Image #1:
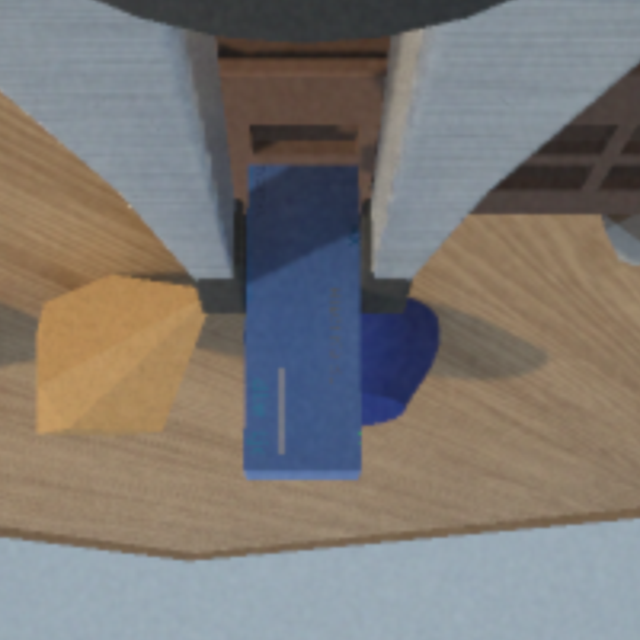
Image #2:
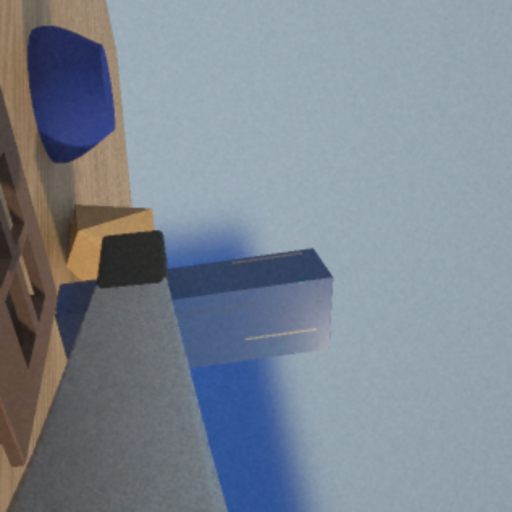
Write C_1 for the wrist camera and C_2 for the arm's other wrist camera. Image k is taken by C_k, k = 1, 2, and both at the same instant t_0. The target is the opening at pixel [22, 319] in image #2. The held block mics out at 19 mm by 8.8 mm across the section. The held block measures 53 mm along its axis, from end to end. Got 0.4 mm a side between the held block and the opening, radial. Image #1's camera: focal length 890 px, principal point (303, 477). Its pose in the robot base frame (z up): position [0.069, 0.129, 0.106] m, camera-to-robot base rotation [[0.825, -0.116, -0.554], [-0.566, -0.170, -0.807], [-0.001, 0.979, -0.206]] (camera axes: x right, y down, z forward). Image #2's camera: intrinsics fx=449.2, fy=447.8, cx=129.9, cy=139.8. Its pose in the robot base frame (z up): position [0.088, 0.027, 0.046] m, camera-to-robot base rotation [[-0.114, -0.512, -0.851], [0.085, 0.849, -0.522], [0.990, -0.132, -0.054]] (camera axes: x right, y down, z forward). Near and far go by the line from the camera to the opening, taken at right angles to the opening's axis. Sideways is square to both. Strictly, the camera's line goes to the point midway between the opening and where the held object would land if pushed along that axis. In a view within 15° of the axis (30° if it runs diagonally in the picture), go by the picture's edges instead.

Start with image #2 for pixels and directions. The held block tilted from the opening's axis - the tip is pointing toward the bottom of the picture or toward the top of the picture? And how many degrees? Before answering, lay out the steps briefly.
Tip at (66, 334)
50 mm back along its center line: (306, 300)
If it were straight, that would be at (310, 307)
The difference has a component of 7.4 px toward the top of the picture
At about 5.33 px/mm, that's 7.4 / 5.33 = 1.4 mm
Its back end leans asin(1.4 / 50) = 2° that way, so its tip points toward the bottom of the picture
Final answer: Down, 2°
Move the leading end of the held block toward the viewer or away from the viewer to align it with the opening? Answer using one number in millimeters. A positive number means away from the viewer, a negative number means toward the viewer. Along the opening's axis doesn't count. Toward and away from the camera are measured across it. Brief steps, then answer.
Image #2: tip at (66, 334), opening at (22, 319)
Image #1: tip at (303, 177), opening at (305, 140)
Let g be the gap along the axis, d the offset away from image #2's camera, and s the offset downward in image #2
s ≈ 3.9 mm
In image #2 it looks 8.9 mm out along the axis: 0.95 g + 0.31 d - 0.01 s = 8.9
In image #1 it looks -0.3 mm across the axis (right is positive): -0.71 d - 0.7 s = -0.3
Solving: g = 10.5 mm, d = -3.4 mm
Final answer: 3.4
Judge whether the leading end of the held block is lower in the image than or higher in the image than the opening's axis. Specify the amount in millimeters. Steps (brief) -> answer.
Tip at (66, 334), opening at (22, 319)
Gap along the axis ≈ 10.5 mm
Pushed straight in, it lands at (17, 339)
Its miss has a component of 19.6 px toward the bottom of the picture
Scale that way ≈ 5.04 px/mm
Offset = 19.6 / 5.04 = 3.9 mm
Final answer: Lower, 3.9 mm
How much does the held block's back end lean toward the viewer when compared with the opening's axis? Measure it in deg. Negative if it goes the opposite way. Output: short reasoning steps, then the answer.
Tip at (66, 334)
50 mm back along its center line: (306, 300)
If it were straight, that would be at (310, 307)
The difference has a component of 2.0 px away from the viewer
At about 1.33 px/mm, that's 2.0 / 1.33 = 1.5 mm
Its back end leans asin(1.5 / 50) = 2° that way, so its tip points toward the viewer
Final answer: -2
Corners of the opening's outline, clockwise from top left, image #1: (249, 124), (360, 125), (357, 155), (252, 155)
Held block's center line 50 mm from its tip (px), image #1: (302, 457)
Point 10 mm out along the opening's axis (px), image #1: (304, 190)
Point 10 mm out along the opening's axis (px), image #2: (67, 314)
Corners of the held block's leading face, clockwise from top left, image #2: (59, 284), (76, 349), (73, 384), (54, 316)
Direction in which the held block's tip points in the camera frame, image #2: [-0.99, 0.15, 0.02]
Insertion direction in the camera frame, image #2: [-0.99, 0.13, 0.05]
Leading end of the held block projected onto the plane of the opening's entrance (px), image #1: (303, 123)
